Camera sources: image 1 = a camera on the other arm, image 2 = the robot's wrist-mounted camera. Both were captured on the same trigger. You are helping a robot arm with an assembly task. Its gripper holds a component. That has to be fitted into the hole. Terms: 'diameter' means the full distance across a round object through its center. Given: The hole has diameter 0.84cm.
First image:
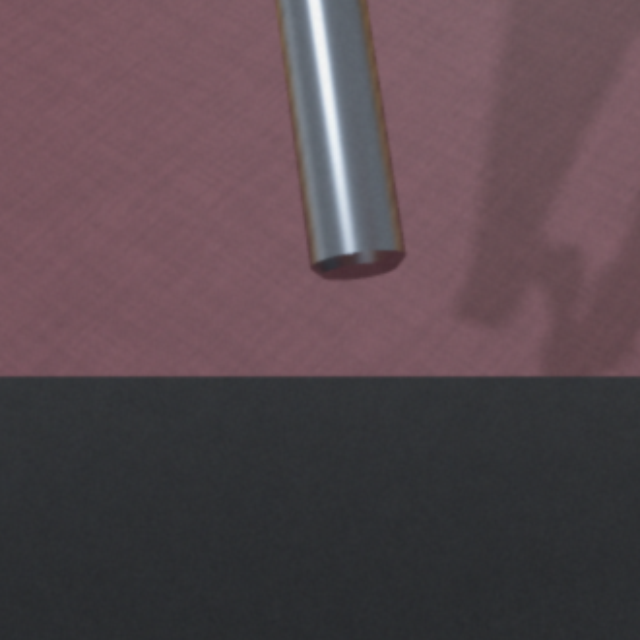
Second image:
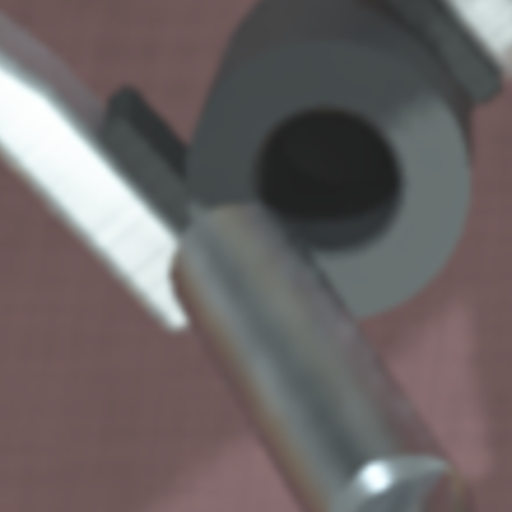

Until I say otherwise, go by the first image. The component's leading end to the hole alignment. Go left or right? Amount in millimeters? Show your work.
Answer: Leading end at [359, 271], hole at [300, 413]
Gap along the axis ≈ 12.1 mm
Pushed straight in, it lands at [359, 419]
Its miss has a component of 58.4 px right
Scale that way ≈ 12.25 px/mm
Offset = 58.4 / 12.25 = 4.8 mm
Answer: Left, 4.8 mm

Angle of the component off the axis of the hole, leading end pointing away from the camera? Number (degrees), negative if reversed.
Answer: -21

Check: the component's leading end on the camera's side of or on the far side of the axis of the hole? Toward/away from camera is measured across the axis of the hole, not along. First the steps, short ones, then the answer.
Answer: The first image: leading end at [359, 271], hole at [300, 413]
The second image: leading end at [232, 262], hole at [328, 183]
Let g be the gap along the axis, d the offset away from the first image's camera, and s the offset to the right in the first image
s ≈ 4.8 mm
In the first image it looks 11.2 mm out along the axis: 0.96 g + 0.27 d - 0.01 s = 11.2
In the second image it looks -4.3 mm across the axis (right is positive): 0.78 d - 0.62 s = -4.3
Solving: g = 12.2 mm, d = -1.7 mm
Answer: Camera's side

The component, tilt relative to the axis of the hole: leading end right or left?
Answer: Right
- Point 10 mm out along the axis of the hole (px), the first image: [300, 292]
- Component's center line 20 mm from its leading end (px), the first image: [326, 40]
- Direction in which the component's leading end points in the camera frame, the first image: [0.13, 0.95, -0.30]
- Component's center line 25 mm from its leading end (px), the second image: [367, 473]
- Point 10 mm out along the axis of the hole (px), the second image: [319, 224]
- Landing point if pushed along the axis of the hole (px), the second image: [247, 210]

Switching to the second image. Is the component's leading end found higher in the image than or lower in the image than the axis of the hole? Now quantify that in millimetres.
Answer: Lower, 1.6 mm

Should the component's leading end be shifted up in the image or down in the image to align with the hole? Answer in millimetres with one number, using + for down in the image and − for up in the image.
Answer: -1.6
